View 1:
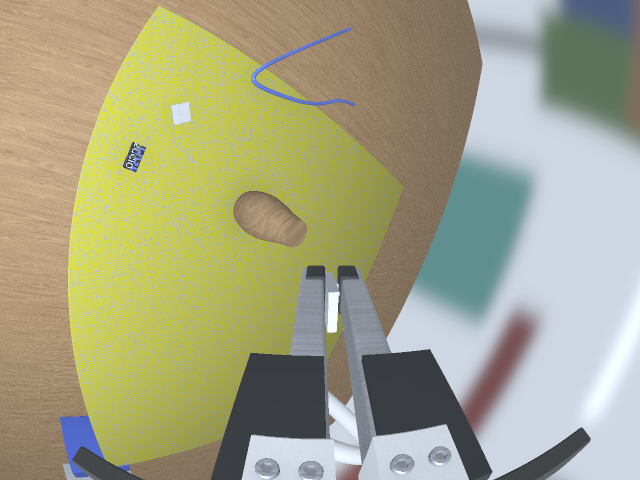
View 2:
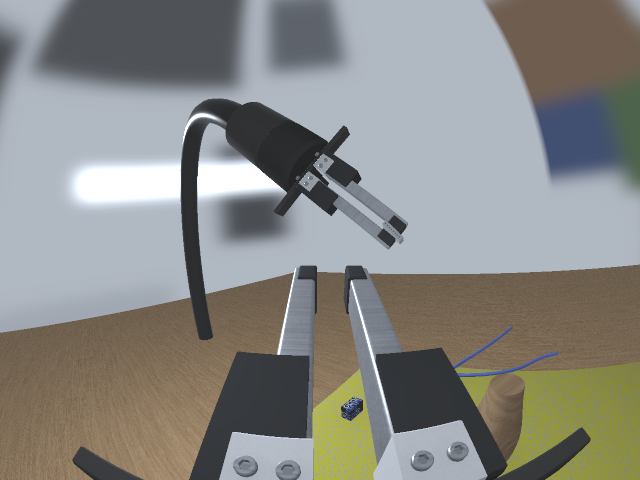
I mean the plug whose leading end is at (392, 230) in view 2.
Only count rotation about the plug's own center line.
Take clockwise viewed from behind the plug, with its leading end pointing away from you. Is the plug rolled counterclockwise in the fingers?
Yes
